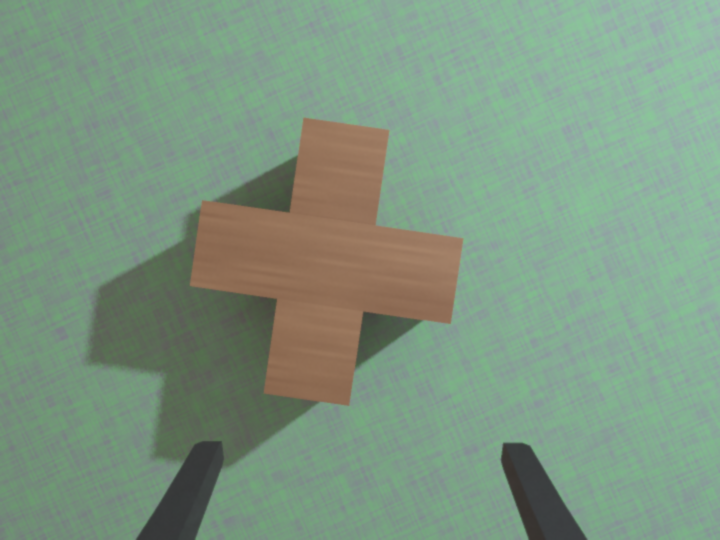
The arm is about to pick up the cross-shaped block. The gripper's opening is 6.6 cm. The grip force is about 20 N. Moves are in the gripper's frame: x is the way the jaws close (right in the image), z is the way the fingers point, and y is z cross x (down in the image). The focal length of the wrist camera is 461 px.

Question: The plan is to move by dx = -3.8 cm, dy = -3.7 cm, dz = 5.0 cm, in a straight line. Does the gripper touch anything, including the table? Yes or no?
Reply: Yes

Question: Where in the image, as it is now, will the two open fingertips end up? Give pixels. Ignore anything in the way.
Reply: (133, 237) and (345, 238)

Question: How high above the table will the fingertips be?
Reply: 2.7 cm

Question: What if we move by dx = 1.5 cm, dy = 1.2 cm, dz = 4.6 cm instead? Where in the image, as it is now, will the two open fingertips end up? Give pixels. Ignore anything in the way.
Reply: (308, 381) and (502, 382)

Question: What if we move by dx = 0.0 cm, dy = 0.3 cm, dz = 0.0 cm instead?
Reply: (224, 458) and (500, 460)

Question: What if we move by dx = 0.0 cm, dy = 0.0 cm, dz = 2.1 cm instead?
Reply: (244, 395) and (480, 396)

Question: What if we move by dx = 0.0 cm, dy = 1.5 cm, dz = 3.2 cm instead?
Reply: (257, 414) and (467, 415)

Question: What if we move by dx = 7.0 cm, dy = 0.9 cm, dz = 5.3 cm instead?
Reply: (466, 362) and (655, 363)
